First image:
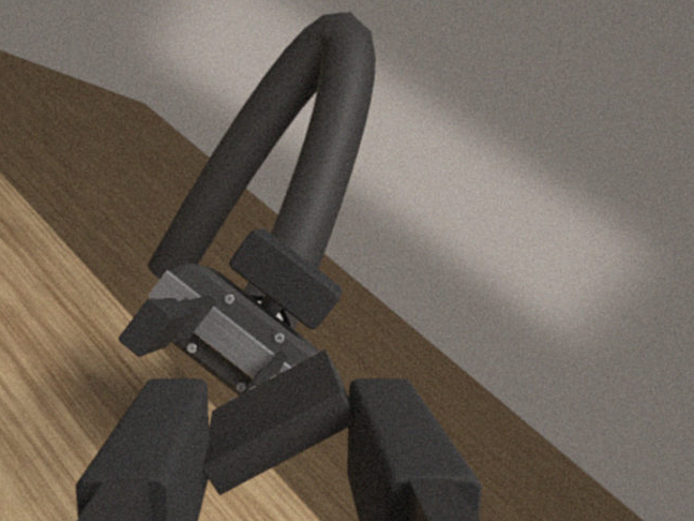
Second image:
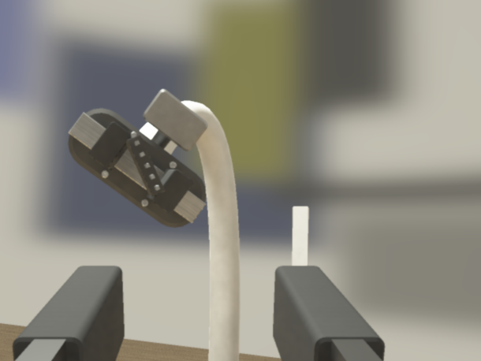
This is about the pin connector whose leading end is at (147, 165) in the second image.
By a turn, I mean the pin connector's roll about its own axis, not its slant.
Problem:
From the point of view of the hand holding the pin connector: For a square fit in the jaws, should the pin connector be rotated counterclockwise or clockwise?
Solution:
clockwise

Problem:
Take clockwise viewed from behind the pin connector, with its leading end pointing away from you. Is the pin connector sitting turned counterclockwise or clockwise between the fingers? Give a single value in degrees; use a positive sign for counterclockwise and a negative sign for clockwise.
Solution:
29.3

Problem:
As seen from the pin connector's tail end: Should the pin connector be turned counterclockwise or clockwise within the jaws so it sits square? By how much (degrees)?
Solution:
clockwise, 29.3 degrees

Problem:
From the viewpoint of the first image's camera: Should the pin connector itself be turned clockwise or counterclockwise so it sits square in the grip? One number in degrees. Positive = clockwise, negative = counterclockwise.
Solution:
29.3
